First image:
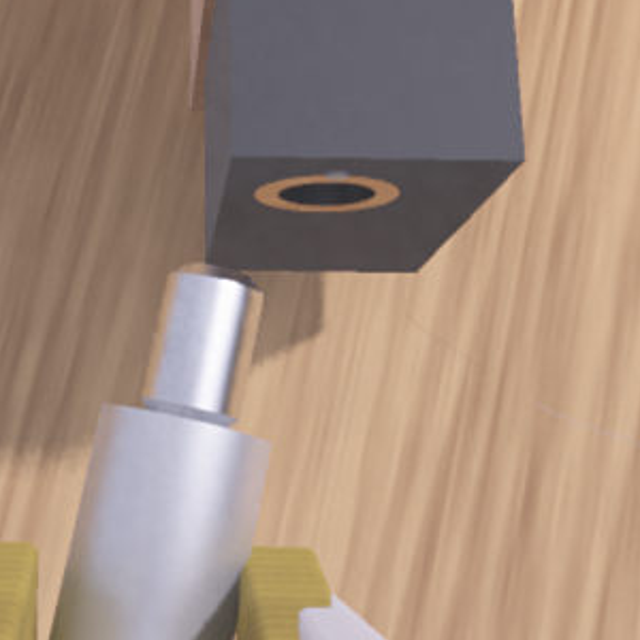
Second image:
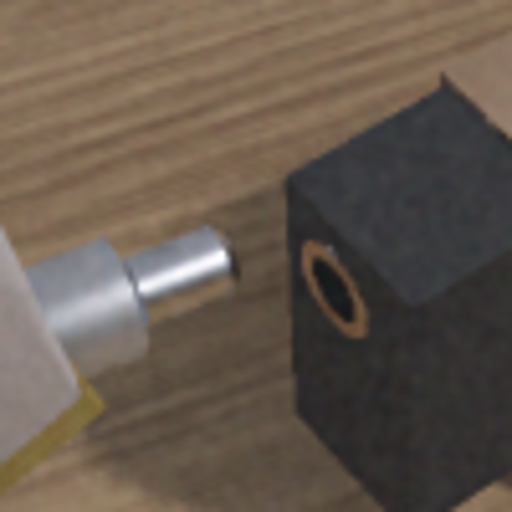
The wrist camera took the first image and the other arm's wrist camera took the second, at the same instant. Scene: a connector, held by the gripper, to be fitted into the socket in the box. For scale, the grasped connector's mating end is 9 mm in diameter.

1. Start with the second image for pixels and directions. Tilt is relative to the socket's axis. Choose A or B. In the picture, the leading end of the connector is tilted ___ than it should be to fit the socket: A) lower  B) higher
A
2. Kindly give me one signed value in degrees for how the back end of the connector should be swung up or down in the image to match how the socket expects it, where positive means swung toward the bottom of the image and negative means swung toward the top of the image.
+9°
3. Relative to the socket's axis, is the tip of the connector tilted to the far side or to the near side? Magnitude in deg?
Near side, 8°
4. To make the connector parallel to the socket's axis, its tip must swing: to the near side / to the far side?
Far side
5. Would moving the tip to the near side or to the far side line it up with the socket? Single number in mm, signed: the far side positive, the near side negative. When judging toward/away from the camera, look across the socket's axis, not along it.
-3.5
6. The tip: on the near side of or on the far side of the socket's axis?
Far side
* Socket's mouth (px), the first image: [326, 194]
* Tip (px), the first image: [218, 272]
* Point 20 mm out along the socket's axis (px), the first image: [332, 407]
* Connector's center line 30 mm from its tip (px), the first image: [147, 611]
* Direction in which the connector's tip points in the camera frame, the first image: [0.22, -0.93, 0.28]
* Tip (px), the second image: [229, 255]
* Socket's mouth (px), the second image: [334, 290]
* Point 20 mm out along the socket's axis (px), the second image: [201, 369]
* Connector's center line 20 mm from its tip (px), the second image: [79, 314]
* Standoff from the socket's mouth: 8.3 mm
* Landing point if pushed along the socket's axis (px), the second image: [284, 224]
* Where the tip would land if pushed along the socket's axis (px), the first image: [218, 185]
